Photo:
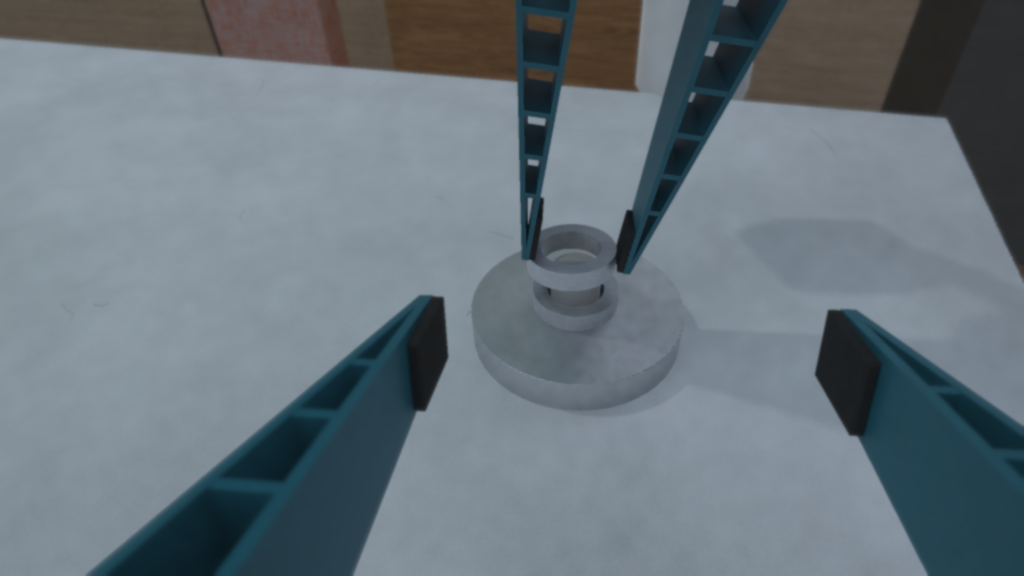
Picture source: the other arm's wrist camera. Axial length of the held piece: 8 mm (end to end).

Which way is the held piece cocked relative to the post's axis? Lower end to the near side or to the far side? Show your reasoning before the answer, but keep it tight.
Lower end at [571, 265]
10 mm back along its center line: [571, 242]
If it were straight, that would be at [571, 243]
The difference has a component of 1.1 px to the far side
At about 1.67 px/mm, that's 1.1 / 1.67 = 0.7 mm
Its upper end leans asin(0.7 / 10) = 4° that way, so its lower end points to the near side
Final answer: near side

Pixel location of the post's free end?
[576, 267]

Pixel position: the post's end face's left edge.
[551, 267]

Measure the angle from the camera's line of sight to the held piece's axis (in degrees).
55°

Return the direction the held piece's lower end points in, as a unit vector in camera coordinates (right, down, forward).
[0.05, 0.80, 0.60]

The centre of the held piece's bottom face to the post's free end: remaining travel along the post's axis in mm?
1.5 mm

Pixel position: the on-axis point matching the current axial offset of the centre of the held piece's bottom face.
[576, 264]

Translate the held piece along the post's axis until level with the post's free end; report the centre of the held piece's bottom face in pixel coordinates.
[570, 268]

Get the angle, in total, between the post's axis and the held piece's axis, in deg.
4°
